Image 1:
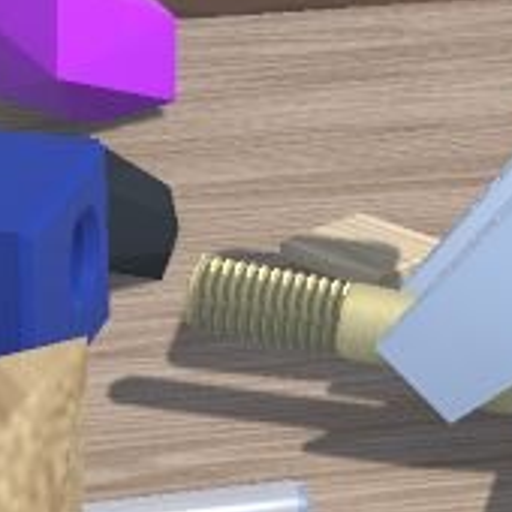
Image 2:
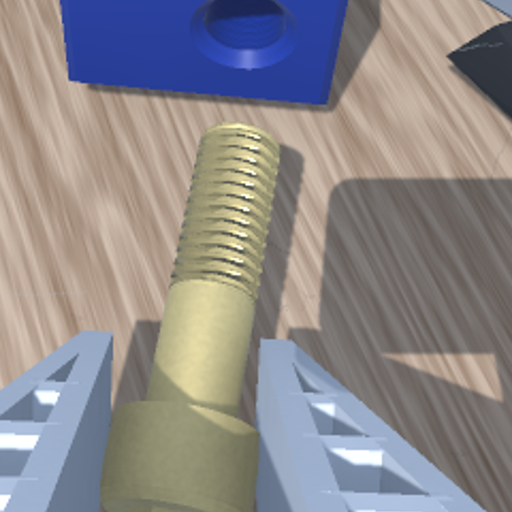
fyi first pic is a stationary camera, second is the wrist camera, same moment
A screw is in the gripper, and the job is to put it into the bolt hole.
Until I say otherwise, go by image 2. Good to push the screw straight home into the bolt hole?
Not yet. Swing the screw's back end 4° right and 5° towards the camera, pivoting on its tip. Shift the screw 1 mm left and 5 mm towards the camera. Then guide it straight in.
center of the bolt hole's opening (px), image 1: [84, 256]
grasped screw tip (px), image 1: [196, 290]
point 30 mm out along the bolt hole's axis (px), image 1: [273, 271]
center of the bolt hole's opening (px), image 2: [244, 31]
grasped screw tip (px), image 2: [240, 143]
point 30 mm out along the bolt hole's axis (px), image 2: [228, 197]
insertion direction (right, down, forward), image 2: [0.10, -0.81, 0.58]
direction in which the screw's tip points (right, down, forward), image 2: [0.17, -0.85, 0.50]
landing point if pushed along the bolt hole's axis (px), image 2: [248, 53]
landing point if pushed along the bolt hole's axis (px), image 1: [87, 281]
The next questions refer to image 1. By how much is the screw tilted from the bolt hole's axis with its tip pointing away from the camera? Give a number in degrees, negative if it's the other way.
+2
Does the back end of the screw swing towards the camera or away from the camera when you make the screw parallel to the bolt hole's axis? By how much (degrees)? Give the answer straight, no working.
2° away
